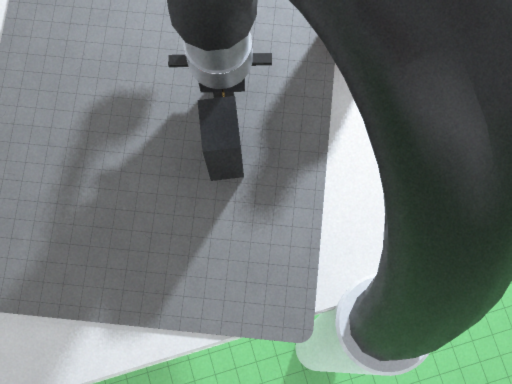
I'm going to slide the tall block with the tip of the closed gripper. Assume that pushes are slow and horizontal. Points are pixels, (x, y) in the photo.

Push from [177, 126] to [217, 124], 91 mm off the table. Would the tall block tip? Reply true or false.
true
